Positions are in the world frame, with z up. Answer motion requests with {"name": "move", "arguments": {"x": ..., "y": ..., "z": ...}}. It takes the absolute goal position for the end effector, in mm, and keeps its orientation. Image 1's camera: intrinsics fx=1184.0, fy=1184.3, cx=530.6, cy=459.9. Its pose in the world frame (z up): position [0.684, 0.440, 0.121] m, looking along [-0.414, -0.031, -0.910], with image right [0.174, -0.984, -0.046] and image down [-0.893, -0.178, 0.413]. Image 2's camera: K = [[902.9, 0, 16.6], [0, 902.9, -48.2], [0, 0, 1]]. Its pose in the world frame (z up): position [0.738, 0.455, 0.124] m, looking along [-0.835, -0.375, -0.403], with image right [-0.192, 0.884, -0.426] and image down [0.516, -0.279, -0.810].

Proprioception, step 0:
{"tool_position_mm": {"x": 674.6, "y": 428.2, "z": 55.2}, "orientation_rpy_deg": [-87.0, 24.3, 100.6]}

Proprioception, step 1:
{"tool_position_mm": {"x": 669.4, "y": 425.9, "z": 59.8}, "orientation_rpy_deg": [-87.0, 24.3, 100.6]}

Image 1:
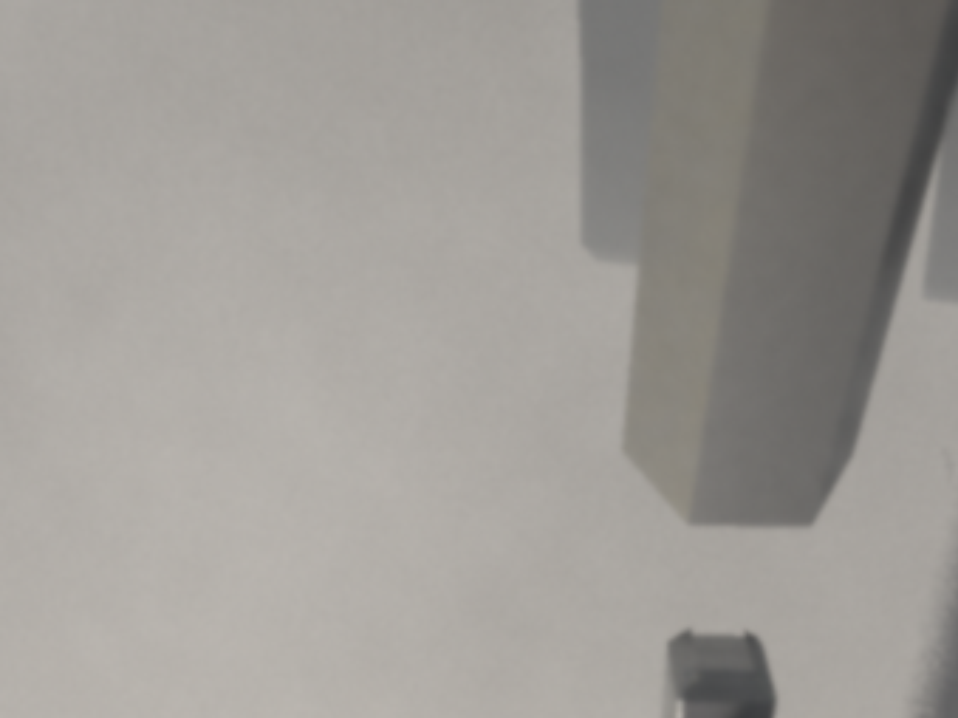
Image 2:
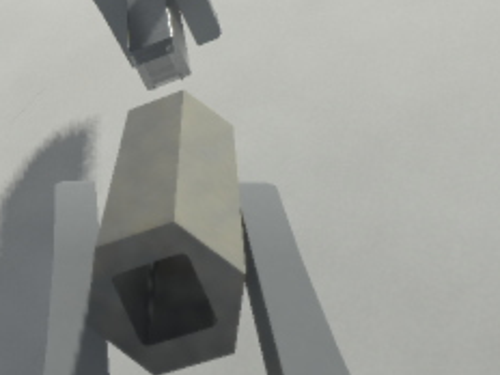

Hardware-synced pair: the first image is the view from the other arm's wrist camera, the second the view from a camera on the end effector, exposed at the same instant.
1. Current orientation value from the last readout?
[-87.0, 24.3, 100.6]

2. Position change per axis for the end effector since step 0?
{"x": -5.2, "y": -2.3, "z": 4.6}
